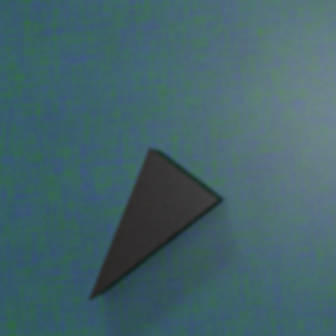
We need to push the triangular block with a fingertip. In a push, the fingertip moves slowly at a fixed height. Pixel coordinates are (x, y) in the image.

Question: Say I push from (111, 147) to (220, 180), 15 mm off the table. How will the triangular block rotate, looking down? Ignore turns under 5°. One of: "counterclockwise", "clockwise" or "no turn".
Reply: clockwise
